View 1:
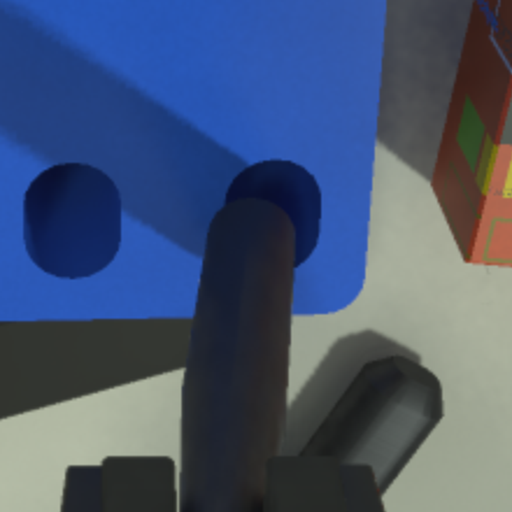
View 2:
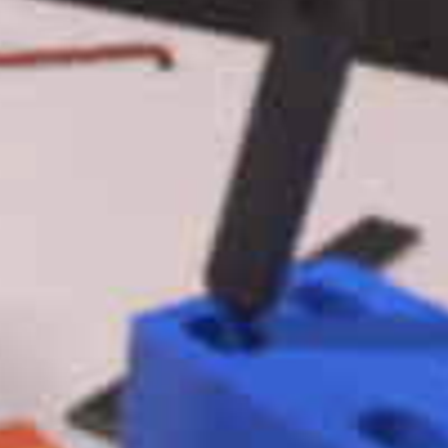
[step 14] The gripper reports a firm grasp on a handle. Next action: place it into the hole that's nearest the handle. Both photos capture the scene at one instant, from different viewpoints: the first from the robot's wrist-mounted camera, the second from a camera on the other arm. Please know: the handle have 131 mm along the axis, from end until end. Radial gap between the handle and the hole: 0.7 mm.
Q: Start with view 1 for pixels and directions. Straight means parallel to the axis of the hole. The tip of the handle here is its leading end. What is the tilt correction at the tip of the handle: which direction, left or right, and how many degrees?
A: Left, 8°
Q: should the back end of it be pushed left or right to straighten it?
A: right
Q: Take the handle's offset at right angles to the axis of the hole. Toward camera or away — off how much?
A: 0.9 mm away from the camera.
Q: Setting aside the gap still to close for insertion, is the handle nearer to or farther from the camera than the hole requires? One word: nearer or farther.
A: farther
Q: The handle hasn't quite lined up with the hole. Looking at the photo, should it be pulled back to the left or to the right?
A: It should be pulled back to the right.
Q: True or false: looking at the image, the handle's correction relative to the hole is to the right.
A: True
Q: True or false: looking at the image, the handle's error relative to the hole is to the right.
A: False
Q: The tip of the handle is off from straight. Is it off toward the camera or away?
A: away
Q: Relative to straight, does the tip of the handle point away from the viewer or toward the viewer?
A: away
